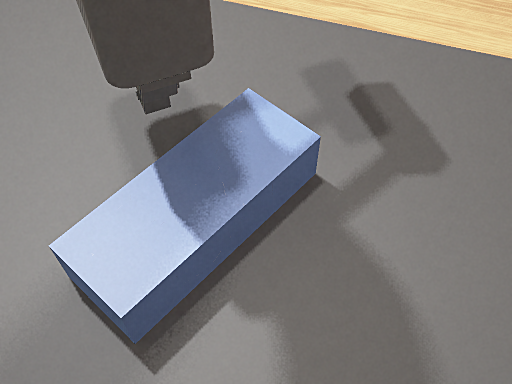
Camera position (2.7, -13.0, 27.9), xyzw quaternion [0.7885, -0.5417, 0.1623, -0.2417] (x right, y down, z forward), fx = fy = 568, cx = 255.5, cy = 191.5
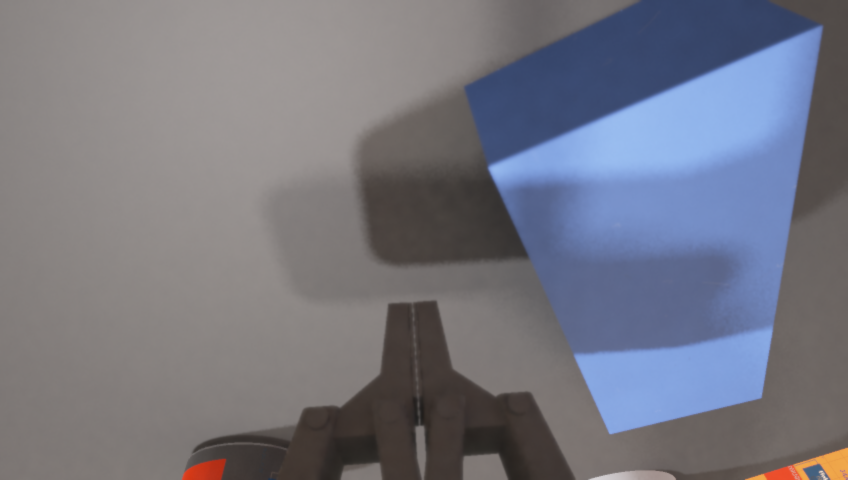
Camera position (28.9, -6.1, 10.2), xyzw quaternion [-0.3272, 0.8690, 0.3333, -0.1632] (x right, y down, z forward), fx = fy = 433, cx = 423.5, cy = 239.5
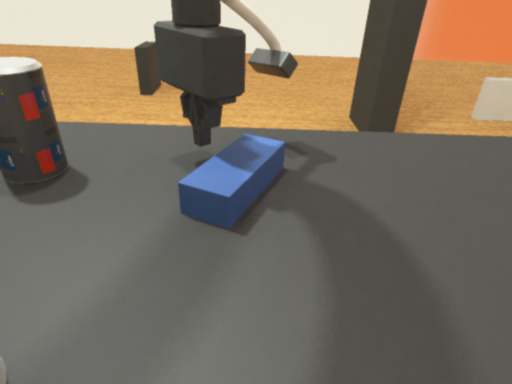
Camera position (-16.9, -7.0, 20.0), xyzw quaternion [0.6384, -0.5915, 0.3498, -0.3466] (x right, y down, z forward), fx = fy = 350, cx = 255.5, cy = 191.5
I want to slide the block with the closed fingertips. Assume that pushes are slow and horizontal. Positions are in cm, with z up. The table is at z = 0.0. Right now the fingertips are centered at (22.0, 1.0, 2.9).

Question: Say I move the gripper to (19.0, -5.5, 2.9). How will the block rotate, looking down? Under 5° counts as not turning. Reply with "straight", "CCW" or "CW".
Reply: CW

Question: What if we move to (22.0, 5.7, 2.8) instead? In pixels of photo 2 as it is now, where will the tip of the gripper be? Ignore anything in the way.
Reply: (321, 385)

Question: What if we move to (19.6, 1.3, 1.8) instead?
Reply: (461, 323)
